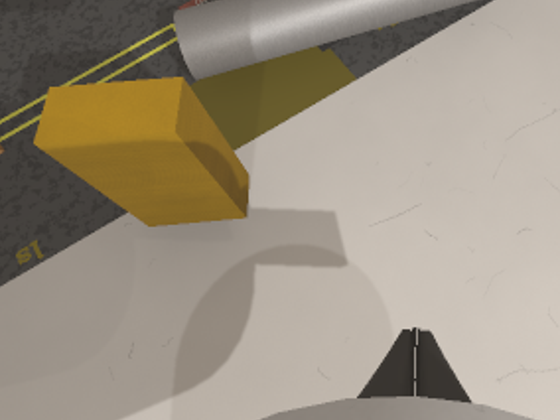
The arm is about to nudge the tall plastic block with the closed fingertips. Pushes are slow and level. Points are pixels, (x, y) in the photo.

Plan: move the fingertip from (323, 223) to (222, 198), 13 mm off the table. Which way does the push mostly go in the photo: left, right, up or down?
left

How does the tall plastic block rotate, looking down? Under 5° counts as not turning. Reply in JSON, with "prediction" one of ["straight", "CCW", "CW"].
{"prediction": "straight"}
